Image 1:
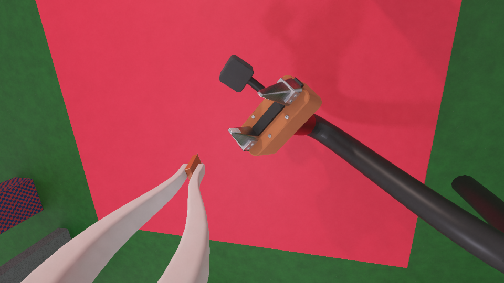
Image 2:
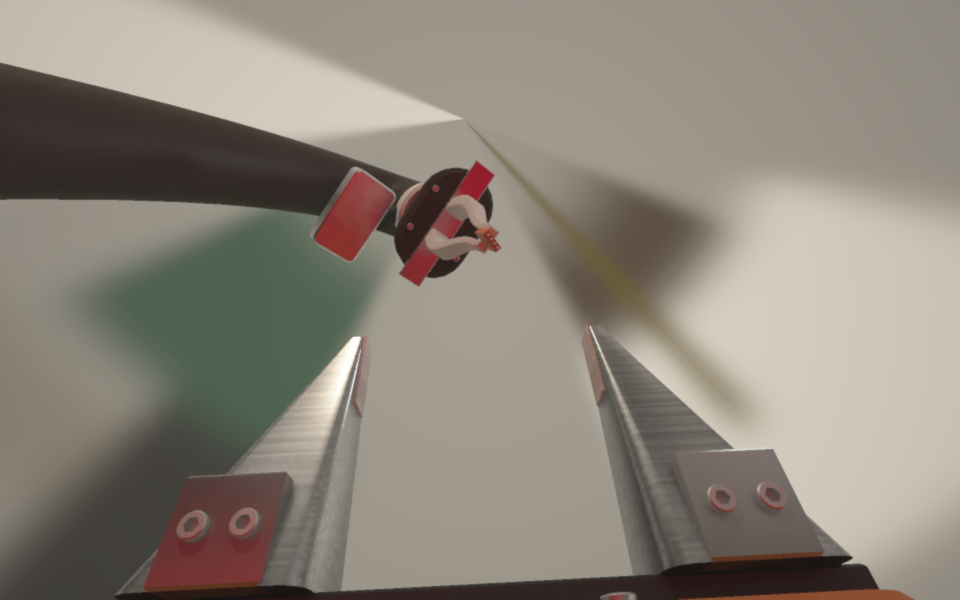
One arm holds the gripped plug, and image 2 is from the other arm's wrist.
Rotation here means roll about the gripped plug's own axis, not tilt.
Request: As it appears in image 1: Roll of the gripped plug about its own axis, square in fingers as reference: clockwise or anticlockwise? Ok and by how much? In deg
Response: 19° anticlockwise
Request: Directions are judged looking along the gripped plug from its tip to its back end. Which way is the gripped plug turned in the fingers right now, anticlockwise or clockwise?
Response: clockwise
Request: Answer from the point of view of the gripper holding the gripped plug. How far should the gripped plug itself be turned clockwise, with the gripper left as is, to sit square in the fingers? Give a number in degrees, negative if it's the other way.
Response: 19
